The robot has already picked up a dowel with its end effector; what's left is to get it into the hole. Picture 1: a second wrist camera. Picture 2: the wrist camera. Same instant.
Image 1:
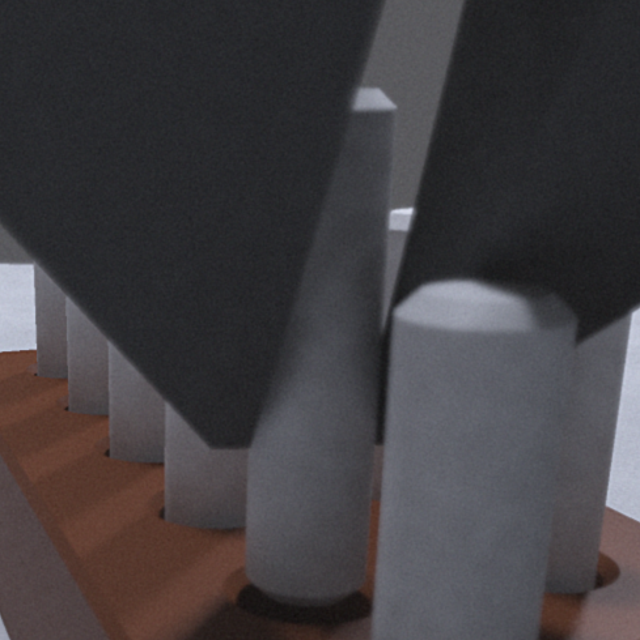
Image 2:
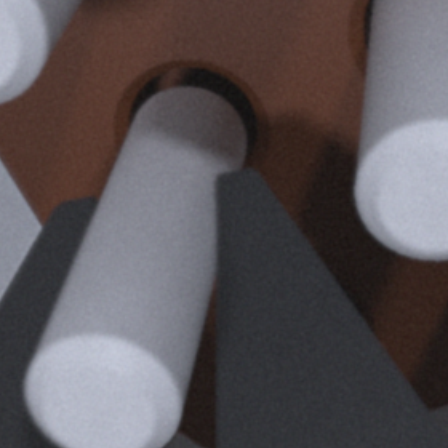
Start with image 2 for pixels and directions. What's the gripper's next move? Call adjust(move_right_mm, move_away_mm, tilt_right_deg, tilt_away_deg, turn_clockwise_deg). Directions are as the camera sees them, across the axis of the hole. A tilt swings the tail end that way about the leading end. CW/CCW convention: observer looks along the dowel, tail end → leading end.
adjust(0.0, 0.0, 0, 0, 0)
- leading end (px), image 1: (304, 588)
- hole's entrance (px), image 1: (303, 589)
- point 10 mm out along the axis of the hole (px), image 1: (308, 488)
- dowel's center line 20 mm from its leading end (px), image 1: (313, 379)
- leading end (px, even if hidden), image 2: (190, 133)
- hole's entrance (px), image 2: (190, 133)
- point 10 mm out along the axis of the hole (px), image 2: (174, 182)
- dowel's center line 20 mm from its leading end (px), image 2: (155, 239)
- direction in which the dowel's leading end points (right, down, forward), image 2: [0.22, -0.53, 0.82]
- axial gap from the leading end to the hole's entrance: 0.2 mm
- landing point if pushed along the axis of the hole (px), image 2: (191, 132)
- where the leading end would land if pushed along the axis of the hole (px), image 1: (304, 589)
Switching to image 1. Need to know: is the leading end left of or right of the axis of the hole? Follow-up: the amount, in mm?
0.0 mm
